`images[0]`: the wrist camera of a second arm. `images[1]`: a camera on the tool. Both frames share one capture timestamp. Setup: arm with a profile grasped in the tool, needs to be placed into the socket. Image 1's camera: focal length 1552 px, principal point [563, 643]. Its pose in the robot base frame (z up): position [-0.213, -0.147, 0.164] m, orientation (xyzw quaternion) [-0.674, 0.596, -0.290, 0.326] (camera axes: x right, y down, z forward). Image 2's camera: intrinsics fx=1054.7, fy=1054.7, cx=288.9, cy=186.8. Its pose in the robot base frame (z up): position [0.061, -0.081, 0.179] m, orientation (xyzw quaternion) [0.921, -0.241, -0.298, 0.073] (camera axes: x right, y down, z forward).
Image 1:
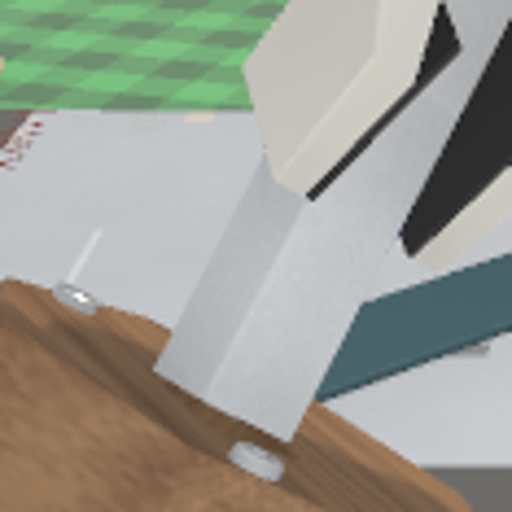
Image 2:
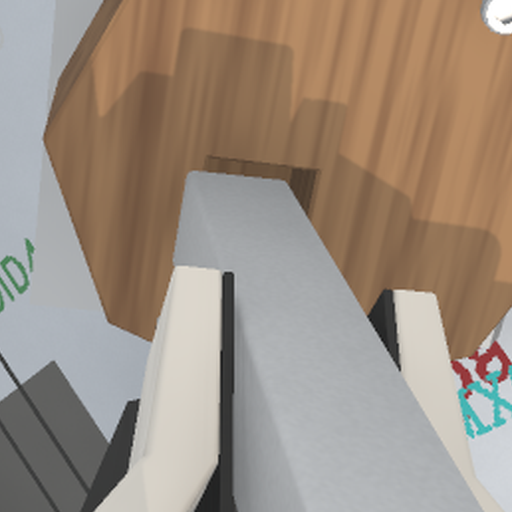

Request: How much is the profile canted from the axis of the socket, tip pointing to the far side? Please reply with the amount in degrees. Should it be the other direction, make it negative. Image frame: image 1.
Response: -8

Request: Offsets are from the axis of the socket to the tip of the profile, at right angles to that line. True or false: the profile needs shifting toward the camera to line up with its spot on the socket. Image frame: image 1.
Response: False
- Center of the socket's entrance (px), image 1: [233, 421]
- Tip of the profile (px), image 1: [221, 406]
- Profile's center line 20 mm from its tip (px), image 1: [290, 273]
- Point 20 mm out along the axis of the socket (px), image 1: [300, 289]
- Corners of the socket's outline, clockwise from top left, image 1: [159, 380], [251, 414], [306, 461], [212, 428]
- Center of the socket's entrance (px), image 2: [254, 214]
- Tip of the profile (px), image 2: [230, 223]
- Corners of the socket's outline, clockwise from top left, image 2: [209, 159], [317, 172], [297, 266], [193, 255]
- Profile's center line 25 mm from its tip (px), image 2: [261, 299]
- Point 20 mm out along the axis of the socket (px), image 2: [266, 285]
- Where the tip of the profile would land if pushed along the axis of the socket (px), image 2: [229, 218]
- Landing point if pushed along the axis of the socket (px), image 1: [216, 416]
